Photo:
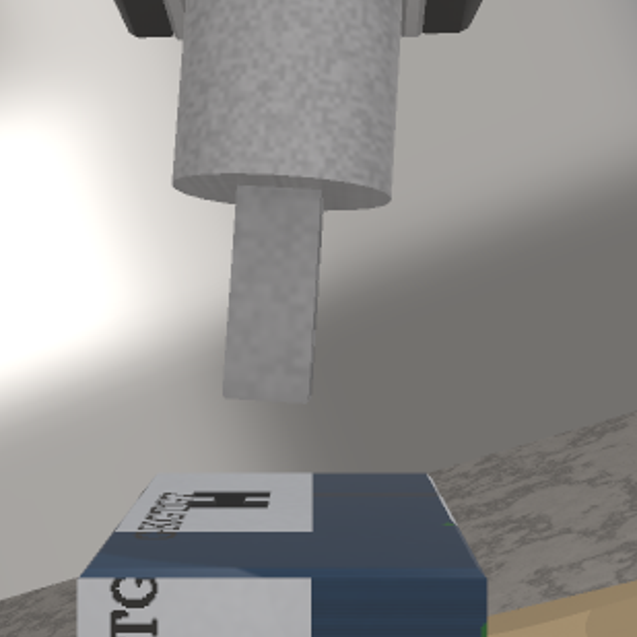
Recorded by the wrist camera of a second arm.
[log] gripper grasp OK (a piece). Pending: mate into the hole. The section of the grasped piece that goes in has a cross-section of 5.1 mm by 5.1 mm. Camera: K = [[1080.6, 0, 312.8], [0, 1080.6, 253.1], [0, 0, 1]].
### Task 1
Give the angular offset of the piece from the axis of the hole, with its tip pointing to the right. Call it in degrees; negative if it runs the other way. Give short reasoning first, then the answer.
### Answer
Tip at [268, 399]
20 mm back along its center line: [289, 82]
If it were straight, that would be at [268, 75]
The difference has a component of 21.8 px to the right
At about 15.98 px/mm, that's 21.8 / 15.98 = 1.4 mm
Its tail end leans asin(1.4 / 20) = 4° that way, so its tip points to the left
Answer: -4
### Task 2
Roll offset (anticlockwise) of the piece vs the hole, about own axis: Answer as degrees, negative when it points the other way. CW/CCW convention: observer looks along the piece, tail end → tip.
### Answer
-2
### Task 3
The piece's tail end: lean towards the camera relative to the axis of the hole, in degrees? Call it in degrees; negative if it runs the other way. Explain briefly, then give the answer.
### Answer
Tip at [268, 399]
20 mm back along its center line: [289, 82]
If it were straight, that would be at [268, 75]
The difference has a component of 4.6 px further from the camera
At about 2.77 px/mm, that's 4.6 / 2.77 = 1.7 mm
Its tail end leans asin(1.7 / 20) = 5° that way, so its tip points nearer to the camera
Answer: -5
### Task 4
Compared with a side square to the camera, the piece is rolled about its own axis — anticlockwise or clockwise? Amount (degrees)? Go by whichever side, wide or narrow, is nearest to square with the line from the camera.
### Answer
Clockwise, 4 degrees
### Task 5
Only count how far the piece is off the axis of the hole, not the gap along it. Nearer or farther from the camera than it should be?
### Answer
nearer
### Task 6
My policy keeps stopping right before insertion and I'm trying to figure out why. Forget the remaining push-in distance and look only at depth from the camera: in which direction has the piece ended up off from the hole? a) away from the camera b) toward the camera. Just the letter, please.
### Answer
b
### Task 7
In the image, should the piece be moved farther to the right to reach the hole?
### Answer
No
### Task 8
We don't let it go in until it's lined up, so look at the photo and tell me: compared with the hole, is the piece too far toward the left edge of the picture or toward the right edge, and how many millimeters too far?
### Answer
Toward the right edge, 2.5 mm
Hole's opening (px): [229, 499]
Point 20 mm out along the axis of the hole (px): [229, 220]
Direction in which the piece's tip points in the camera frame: [-0.06, 0.99, -0.10]
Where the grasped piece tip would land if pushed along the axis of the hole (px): [268, 538]
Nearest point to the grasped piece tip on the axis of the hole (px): [229, 380]
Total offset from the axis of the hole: 11.4 mm
